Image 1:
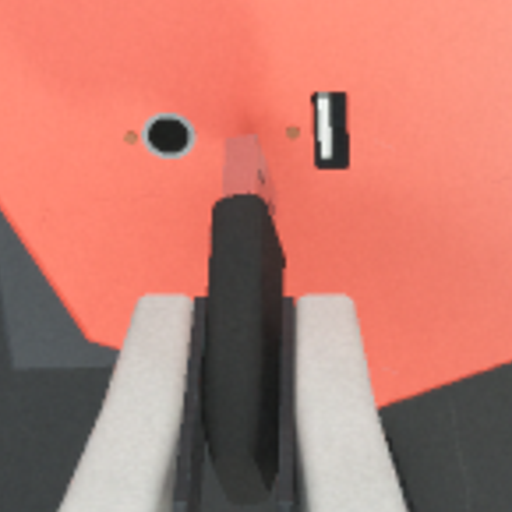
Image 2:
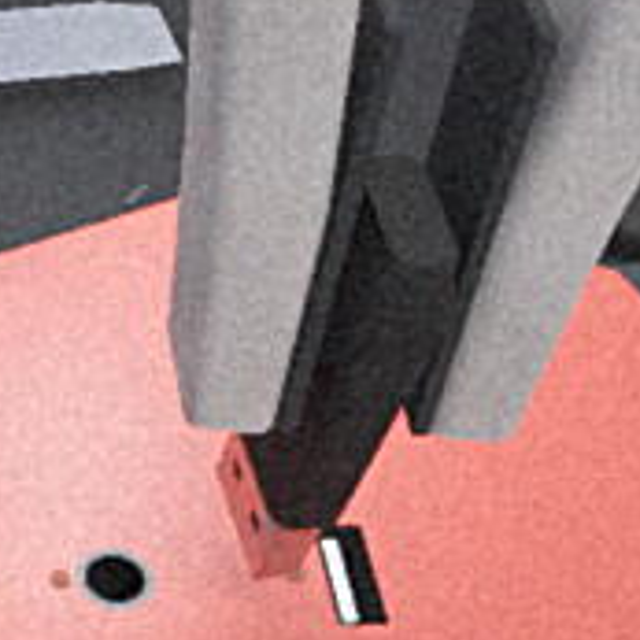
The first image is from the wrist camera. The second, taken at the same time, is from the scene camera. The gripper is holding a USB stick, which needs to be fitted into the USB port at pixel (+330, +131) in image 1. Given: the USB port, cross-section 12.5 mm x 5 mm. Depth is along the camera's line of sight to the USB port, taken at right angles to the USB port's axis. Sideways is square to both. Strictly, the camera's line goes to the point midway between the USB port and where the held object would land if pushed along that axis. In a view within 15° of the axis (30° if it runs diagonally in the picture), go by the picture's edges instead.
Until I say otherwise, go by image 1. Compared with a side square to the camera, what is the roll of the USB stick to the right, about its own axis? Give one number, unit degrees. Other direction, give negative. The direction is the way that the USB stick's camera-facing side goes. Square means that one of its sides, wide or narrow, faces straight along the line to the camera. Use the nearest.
-15.6
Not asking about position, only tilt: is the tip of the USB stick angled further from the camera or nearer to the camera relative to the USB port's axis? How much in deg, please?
nearer, 13.2°
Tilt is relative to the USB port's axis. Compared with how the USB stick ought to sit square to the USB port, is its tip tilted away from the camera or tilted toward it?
Toward it
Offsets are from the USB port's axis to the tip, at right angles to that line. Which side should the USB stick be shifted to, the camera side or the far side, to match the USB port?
The camera side, 1.5 mm.
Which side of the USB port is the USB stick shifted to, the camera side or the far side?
The far side, 1.5 mm.
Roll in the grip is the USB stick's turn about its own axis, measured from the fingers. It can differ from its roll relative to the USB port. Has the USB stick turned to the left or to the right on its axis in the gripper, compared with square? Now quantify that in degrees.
left, 12.9°
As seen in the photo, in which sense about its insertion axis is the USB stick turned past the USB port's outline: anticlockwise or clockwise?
anticlockwise
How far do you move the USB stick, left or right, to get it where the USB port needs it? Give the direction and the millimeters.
10.6 mm right
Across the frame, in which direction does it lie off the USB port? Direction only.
left
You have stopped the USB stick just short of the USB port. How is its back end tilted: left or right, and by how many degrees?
Right, 2.4°
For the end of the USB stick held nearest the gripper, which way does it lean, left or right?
right
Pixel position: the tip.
(251, 166)
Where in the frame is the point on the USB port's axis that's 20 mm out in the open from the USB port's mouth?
(328, 207)
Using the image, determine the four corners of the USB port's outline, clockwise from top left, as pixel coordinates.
(310, 92), (346, 91), (350, 168), (315, 169)
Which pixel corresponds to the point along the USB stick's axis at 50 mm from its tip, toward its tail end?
(241, 471)
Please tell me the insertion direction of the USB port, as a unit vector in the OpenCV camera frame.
[0.03, -0.52, 0.86]
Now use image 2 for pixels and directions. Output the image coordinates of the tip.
(255, 520)
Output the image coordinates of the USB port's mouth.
(350, 573)
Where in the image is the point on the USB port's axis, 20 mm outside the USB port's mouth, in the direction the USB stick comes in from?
(393, 433)
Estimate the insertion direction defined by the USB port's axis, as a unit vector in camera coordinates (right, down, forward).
[-0.04, 0.72, 0.69]
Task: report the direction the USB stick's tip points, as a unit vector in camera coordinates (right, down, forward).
[-0.06, 0.54, 0.84]
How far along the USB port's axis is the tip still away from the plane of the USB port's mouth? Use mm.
8.6 mm
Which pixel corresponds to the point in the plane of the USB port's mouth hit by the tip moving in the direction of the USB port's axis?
(240, 578)
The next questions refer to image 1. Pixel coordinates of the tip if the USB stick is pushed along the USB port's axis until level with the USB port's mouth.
(254, 134)
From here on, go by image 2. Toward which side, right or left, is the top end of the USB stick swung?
right
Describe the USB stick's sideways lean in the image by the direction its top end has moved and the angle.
Right, 6.1°
